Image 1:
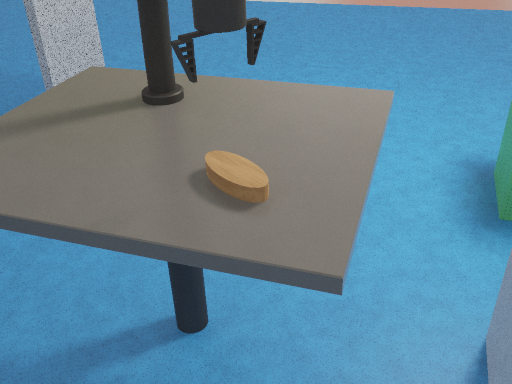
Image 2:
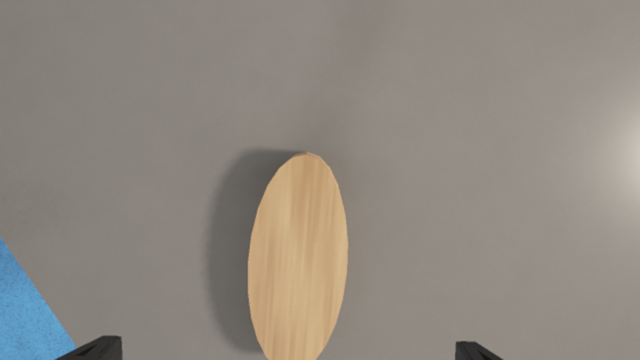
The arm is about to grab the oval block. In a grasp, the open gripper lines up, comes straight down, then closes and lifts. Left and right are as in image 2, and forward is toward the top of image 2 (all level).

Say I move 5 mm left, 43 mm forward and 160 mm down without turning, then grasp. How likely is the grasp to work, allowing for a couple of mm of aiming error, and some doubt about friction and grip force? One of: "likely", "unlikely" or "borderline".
borderline

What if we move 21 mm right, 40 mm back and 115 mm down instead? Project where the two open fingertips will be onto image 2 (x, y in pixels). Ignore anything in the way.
[257, 311] and [428, 313]
